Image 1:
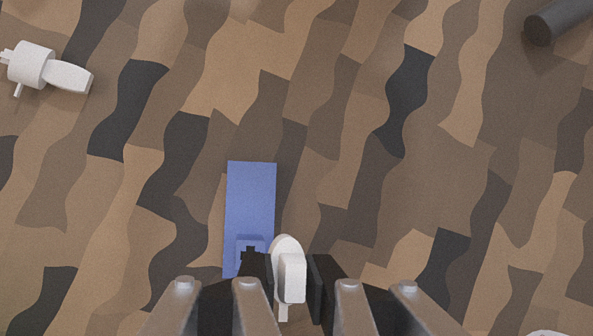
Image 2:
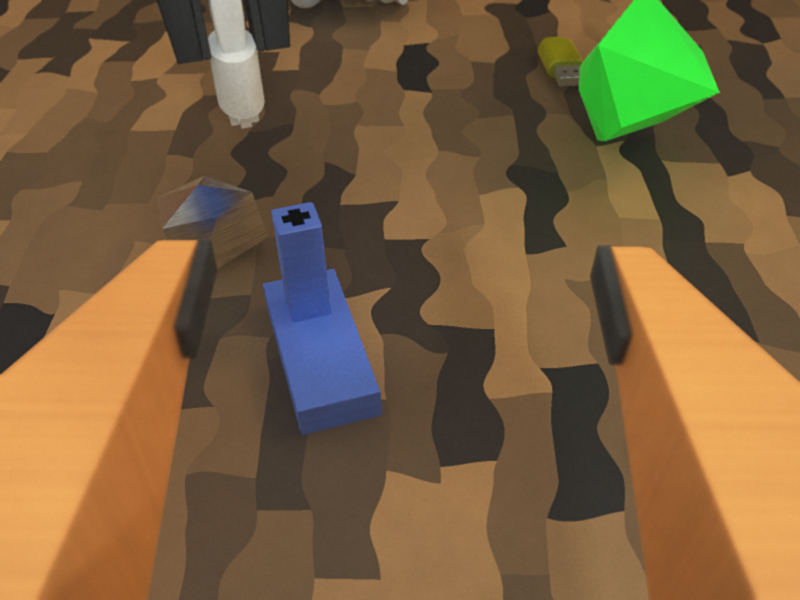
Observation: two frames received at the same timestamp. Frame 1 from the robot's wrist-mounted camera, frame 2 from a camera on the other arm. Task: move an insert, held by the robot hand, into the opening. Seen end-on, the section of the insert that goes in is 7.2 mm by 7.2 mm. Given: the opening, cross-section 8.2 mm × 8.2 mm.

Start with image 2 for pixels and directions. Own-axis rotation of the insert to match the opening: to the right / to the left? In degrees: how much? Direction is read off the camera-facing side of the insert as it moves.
0°
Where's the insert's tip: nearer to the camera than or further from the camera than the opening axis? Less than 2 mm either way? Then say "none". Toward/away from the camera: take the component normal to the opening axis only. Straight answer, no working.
nearer
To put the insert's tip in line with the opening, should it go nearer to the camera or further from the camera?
further
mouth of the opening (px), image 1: (250, 255)
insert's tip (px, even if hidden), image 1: (281, 262)
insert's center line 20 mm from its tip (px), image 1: (287, 270)
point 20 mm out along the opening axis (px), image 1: (251, 262)
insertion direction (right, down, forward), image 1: [-0.12, 0.06, 0.99]
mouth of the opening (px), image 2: (296, 217)
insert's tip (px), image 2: (244, 121)
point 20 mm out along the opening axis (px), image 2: (288, 158)
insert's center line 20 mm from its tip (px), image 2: (232, 47)
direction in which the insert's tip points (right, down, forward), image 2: [0.02, 0.73, 0.68]
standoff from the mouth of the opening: 34.8 mm
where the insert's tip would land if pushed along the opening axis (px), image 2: (263, 228)
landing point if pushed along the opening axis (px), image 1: (274, 251)
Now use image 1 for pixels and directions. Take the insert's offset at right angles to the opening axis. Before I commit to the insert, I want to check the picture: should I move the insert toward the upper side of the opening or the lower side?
Move it toward the lower side in the picture.
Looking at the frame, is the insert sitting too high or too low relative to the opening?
Too high
